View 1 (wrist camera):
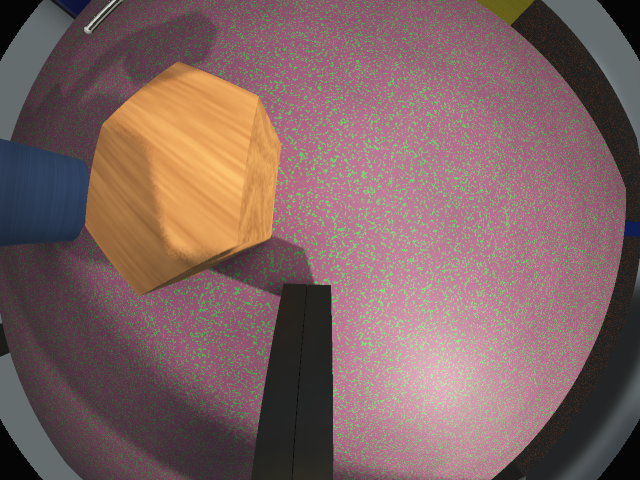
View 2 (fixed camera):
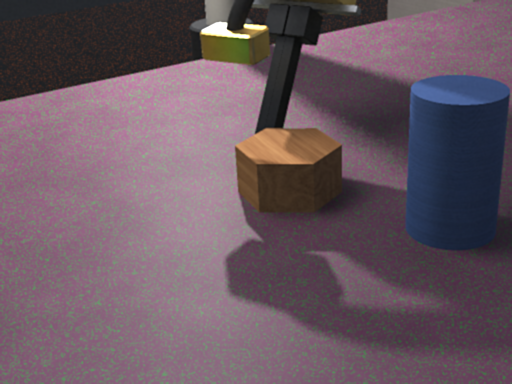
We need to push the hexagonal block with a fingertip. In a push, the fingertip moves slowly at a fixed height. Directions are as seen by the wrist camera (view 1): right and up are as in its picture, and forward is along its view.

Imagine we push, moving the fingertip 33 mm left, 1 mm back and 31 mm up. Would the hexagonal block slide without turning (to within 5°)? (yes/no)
yes

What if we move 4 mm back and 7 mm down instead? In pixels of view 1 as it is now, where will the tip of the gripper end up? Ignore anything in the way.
(307, 316)

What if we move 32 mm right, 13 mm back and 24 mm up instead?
(400, 234)
